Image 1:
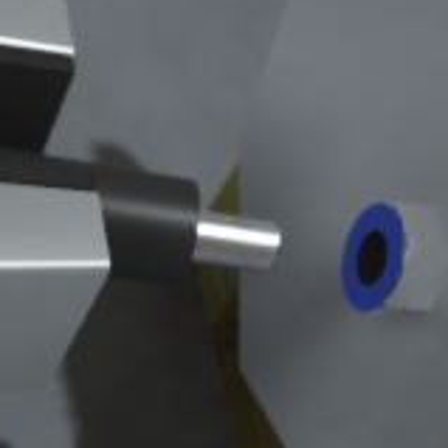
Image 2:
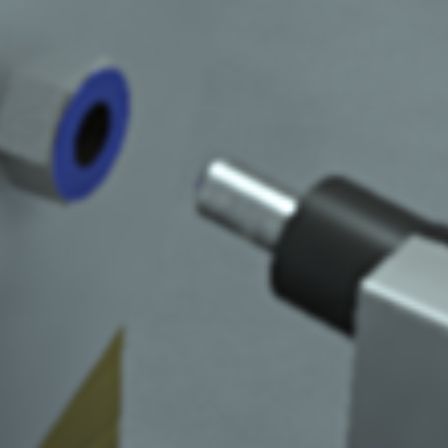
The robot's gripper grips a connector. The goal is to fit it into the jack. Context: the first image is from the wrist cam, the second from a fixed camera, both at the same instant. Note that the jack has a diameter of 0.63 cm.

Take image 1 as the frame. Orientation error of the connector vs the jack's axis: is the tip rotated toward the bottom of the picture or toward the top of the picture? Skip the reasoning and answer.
down
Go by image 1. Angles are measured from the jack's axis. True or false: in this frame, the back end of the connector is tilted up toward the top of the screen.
True
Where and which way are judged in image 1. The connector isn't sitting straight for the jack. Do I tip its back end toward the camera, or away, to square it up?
Toward
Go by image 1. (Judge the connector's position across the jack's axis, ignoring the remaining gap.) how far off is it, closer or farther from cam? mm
farther, 0.6 mm
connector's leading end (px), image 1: (275, 248)
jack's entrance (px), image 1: (371, 258)
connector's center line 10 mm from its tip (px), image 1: (190, 235)
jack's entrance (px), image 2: (92, 134)
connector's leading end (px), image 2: (209, 183)
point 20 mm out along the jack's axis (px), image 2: (291, 204)
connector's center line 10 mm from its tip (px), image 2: (302, 233)
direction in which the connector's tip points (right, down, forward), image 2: [-0.75, -0.39, 0.54]
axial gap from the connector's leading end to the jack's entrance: 12.2 mm
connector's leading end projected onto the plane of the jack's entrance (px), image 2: (89, 141)
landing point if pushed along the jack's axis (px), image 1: (368, 258)
